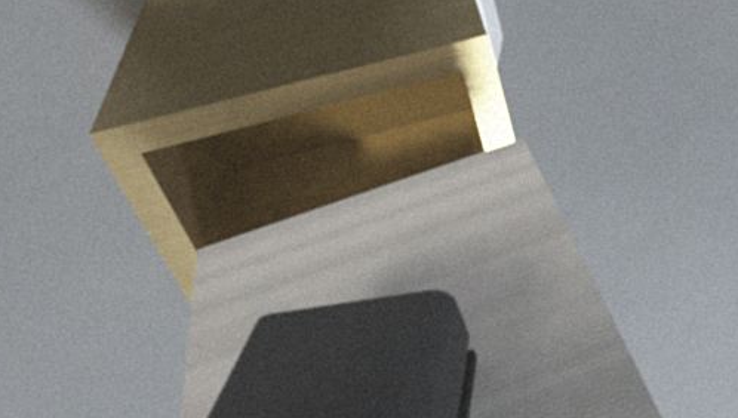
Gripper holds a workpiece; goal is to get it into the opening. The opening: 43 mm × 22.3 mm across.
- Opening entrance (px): [332, 176]
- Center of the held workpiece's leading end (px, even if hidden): [391, 250]
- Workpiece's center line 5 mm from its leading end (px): [396, 273]
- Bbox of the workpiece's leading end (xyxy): [205, 141, 551, 354]
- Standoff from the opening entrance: 16 mm
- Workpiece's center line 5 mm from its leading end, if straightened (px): [393, 275]
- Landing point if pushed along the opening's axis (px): [385, 179]
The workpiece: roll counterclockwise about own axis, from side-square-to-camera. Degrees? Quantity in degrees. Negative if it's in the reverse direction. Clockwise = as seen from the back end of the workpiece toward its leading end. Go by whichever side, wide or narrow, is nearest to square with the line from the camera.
+9
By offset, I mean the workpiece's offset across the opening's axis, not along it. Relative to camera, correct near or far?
Near
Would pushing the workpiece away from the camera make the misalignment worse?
Yes
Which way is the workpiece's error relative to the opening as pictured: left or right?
Right
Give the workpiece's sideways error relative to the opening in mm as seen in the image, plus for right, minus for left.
+7 mm
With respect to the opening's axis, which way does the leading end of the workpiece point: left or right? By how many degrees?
Left, 4 deg
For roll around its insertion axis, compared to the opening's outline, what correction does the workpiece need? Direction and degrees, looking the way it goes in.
Clockwise 2°
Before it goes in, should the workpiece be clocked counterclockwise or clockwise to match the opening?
clockwise
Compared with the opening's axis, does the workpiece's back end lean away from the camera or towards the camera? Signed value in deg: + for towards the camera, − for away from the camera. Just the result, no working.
+3
